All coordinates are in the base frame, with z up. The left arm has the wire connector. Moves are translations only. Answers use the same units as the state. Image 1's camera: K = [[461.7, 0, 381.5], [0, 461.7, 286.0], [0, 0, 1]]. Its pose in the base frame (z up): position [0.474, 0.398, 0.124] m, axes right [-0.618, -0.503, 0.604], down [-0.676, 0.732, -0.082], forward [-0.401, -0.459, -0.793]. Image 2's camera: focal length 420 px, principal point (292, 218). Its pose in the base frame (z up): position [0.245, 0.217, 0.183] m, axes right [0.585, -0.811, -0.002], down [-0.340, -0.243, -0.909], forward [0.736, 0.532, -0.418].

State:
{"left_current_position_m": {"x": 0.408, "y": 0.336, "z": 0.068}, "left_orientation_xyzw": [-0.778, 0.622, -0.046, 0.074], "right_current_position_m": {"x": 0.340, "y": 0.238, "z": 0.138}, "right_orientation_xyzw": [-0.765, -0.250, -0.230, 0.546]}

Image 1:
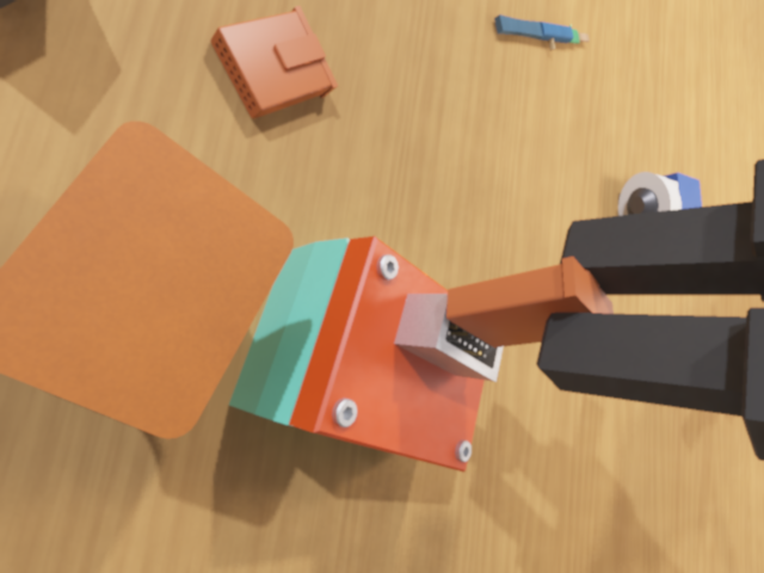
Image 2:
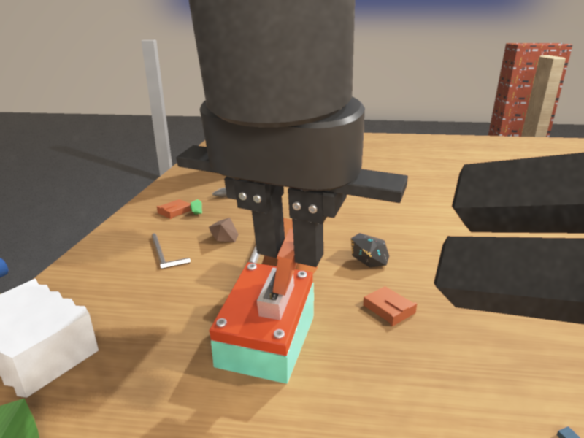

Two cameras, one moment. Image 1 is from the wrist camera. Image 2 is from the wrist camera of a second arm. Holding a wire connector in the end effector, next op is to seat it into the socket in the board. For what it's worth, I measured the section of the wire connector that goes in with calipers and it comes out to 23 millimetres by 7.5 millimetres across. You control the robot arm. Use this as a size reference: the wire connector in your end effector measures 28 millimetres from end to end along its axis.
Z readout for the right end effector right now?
0.138

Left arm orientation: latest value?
[-0.778, 0.622, -0.046, 0.074]
